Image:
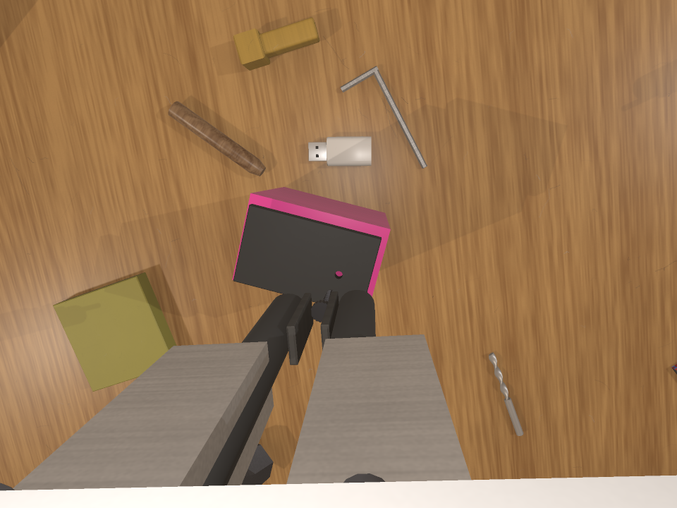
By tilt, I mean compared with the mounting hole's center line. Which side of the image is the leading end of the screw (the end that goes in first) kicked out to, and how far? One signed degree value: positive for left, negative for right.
-3.4°
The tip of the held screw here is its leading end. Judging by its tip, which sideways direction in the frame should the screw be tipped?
Left
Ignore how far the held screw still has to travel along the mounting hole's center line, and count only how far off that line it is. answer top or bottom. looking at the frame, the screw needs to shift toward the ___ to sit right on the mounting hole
bottom
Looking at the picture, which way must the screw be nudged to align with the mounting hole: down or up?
Down
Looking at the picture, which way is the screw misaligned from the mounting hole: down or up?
Up
